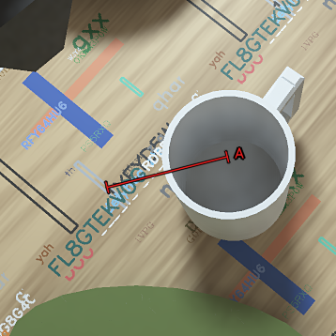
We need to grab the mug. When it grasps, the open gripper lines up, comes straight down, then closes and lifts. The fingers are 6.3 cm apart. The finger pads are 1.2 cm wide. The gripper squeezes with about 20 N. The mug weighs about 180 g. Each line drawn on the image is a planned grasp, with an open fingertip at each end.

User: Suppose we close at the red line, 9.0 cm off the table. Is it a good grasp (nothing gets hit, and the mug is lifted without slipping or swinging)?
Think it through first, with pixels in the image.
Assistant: Open fingertips: (107, 187) and (227, 156)
Way in: clear.
Between the pads: nothing. They close 0.3 cm short of it.
Answer: No.
